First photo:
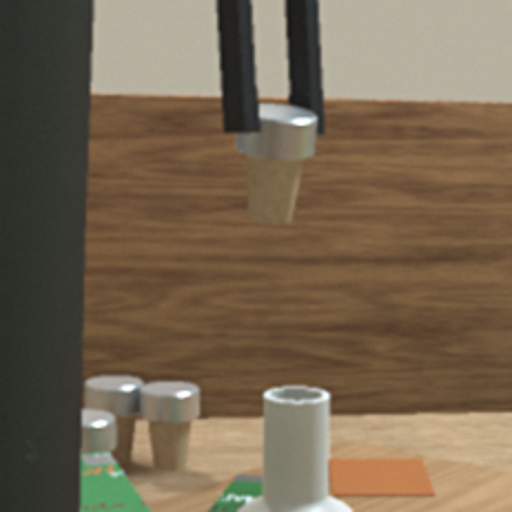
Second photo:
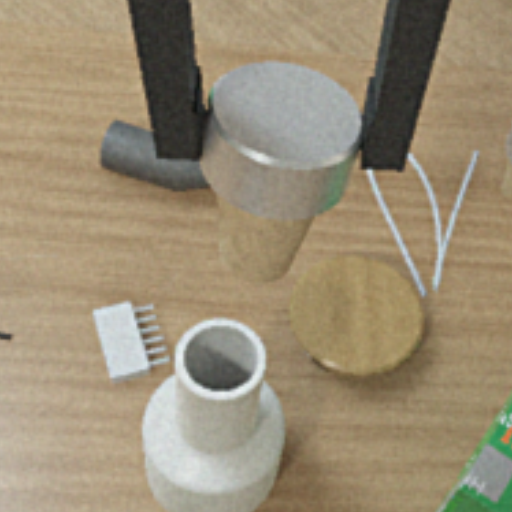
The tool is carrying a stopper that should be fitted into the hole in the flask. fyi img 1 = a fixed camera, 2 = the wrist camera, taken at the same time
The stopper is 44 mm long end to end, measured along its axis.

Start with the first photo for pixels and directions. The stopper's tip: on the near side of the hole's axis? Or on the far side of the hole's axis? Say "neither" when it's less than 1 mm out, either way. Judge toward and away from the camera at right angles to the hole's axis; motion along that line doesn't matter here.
far side
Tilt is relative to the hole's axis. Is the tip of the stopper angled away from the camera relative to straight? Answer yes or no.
yes
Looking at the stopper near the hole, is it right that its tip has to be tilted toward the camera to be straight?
Yes
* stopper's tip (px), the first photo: [269, 218]
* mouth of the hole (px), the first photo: [296, 394]
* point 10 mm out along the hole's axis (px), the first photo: [296, 371]
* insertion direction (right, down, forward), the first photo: [-0.03, 0.97, 0.24]
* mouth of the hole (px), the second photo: [221, 357]
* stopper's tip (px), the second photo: [256, 254]
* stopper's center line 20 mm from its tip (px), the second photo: [269, 195]
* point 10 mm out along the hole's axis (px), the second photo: [222, 342]
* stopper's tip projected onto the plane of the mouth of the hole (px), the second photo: [238, 389]
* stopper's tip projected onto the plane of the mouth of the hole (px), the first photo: [268, 393]
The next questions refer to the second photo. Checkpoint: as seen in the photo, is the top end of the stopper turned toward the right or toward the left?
right
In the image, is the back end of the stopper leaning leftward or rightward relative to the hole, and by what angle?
Rightward, 3.5°
